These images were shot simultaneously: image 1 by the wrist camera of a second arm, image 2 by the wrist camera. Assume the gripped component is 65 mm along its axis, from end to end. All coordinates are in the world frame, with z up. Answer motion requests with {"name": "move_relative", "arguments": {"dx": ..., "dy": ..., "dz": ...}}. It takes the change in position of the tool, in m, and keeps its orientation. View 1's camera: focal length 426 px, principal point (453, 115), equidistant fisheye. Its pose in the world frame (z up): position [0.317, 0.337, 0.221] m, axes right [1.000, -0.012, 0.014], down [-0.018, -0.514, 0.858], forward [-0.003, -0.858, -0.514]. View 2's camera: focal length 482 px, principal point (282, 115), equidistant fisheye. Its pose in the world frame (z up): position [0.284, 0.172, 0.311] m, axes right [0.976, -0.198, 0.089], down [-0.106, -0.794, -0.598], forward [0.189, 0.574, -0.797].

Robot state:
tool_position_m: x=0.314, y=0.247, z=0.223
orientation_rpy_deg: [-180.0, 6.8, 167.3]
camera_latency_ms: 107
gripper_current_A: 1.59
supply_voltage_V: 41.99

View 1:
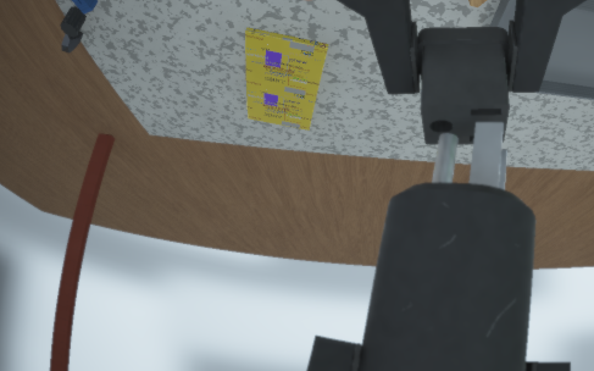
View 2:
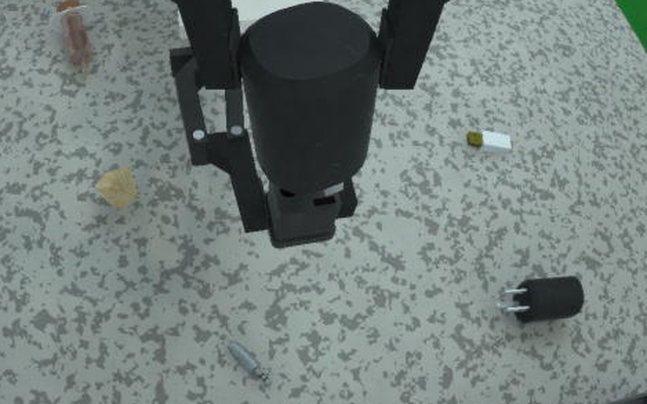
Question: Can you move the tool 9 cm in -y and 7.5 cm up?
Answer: {"name": "move_relative", "arguments": {"dx": 0.000, "dy": -0.090, "dz": 0.075}}
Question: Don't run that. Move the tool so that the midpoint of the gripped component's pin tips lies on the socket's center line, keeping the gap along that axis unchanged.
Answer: {"name": "move_relative", "arguments": {"dx": -0.002, "dy": 0.000, "dz": 0.000}}
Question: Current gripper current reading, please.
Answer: 1.59 A
